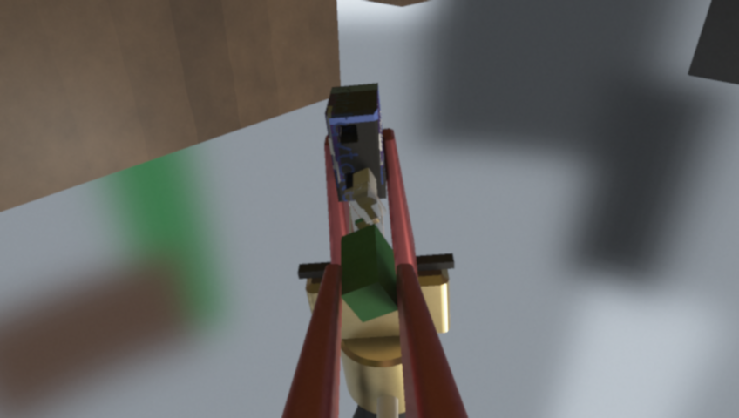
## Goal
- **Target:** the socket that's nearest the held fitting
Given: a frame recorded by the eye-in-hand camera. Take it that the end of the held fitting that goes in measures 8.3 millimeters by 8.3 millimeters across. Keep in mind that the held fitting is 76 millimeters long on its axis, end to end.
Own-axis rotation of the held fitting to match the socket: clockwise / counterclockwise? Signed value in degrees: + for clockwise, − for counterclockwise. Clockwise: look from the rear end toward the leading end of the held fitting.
+21

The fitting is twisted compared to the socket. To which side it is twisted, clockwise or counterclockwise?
Counterclockwise

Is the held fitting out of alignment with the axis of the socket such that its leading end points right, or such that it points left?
Left

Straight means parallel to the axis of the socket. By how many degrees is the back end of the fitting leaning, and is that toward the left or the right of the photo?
4°, toward the right.

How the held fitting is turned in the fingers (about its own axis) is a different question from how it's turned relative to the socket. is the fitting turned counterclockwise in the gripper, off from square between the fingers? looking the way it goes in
yes

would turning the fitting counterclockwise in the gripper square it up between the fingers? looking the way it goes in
no

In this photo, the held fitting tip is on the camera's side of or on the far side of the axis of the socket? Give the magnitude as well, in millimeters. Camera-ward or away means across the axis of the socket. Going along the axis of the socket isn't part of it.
Camera's side, 3.0 mm

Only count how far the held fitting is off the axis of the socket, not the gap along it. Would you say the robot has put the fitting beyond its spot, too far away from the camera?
No

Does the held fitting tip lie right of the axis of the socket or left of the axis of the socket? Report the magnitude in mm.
Right, 4.8 mm

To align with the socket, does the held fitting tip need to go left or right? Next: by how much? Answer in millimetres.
Left, 4.8 mm

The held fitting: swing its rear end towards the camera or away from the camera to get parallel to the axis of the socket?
Towards

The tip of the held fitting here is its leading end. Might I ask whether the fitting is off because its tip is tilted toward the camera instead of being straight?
Yes

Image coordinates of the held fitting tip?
x=364, y=176

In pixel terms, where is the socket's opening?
x=353, y=180

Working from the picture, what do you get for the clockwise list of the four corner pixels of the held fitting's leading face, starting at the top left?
x=353, y=174, x=368, y=167, x=375, y=179, x=361, y=185

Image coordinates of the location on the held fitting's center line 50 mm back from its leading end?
x=367, y=251

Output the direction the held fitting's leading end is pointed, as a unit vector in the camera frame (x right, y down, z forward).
[-0.03, -0.64, 0.77]

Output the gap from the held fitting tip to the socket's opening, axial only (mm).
0.8 mm

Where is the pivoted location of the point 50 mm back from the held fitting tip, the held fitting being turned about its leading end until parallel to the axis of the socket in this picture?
x=360, y=237

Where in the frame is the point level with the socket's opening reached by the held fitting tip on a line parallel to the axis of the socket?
x=364, y=176
